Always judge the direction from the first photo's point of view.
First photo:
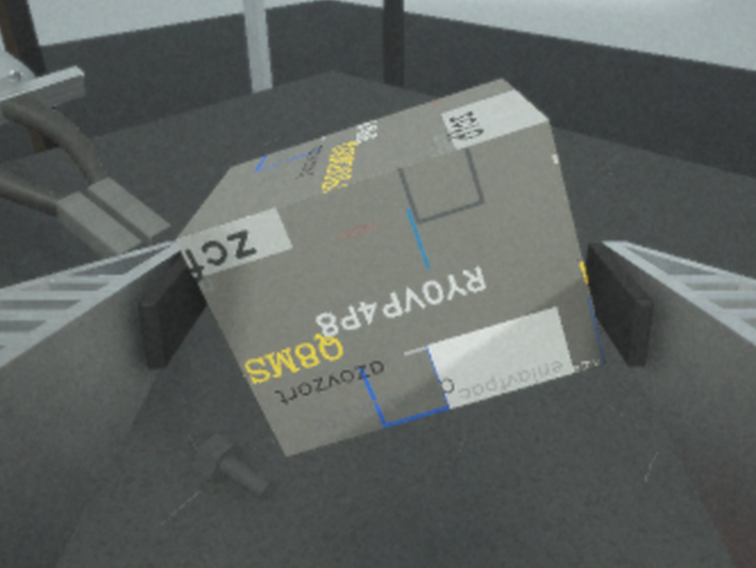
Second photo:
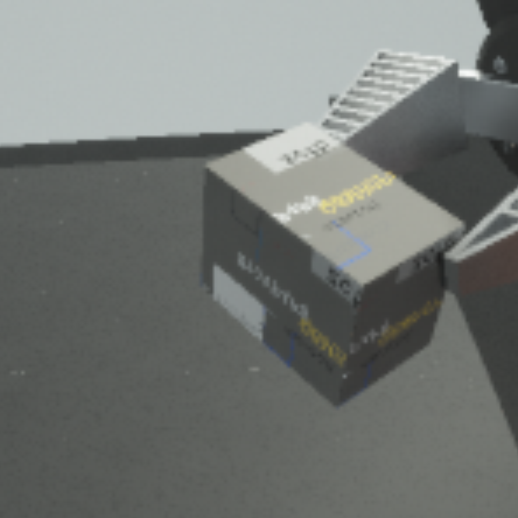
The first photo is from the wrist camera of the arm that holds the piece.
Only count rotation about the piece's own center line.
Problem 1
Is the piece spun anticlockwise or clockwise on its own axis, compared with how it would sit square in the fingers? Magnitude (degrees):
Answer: 18° anticlockwise
